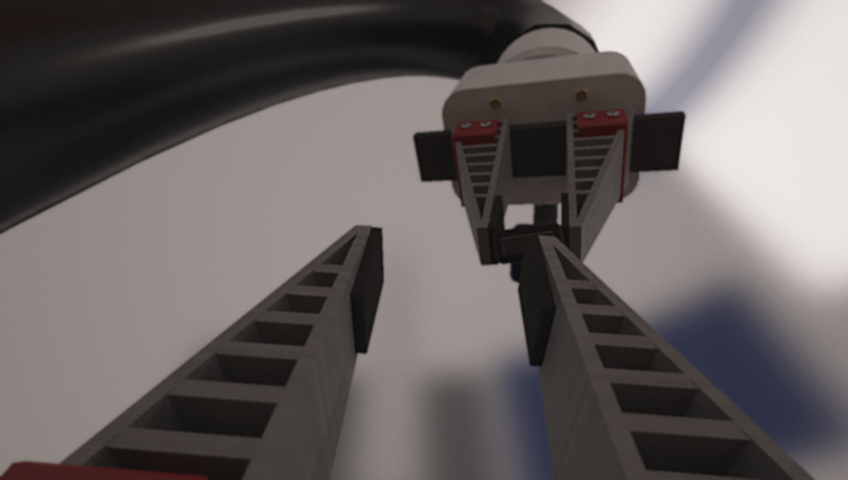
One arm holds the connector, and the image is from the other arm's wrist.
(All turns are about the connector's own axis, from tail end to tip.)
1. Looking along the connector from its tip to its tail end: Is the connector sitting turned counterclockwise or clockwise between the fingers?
counterclockwise
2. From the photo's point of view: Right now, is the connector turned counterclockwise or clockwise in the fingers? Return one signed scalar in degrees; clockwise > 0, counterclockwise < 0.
-7.9
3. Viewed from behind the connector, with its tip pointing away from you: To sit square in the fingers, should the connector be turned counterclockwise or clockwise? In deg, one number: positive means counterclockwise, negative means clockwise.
7.9
